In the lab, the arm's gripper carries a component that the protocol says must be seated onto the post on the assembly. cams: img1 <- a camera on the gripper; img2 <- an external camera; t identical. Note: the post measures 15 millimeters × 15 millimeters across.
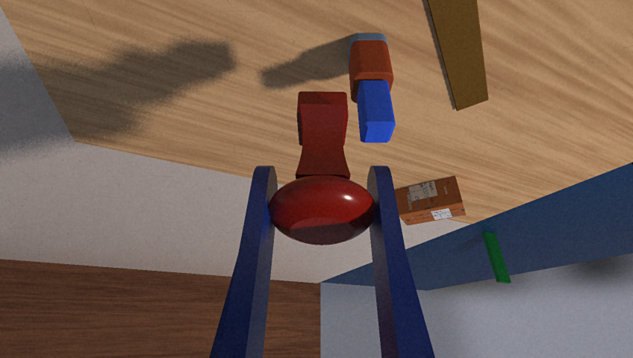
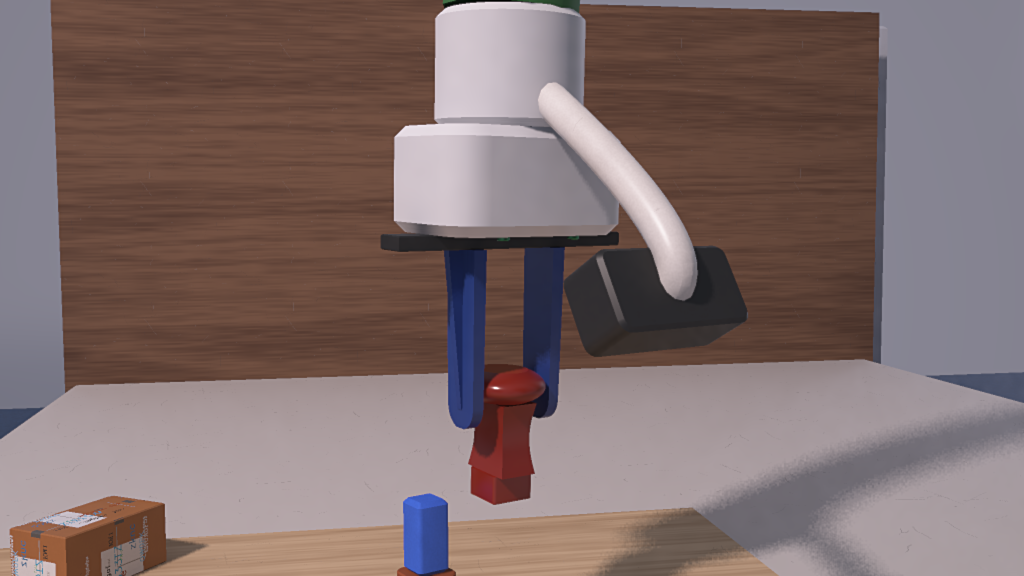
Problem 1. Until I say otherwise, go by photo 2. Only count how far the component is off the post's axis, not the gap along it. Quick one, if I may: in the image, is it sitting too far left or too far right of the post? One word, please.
right
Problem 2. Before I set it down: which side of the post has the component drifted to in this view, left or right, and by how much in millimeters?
Right, 31.7 millimeters
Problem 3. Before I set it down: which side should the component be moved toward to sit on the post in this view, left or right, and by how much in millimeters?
Left, 31.7 millimeters
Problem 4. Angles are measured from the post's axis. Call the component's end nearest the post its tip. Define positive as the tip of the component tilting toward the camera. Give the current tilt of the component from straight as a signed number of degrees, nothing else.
-2
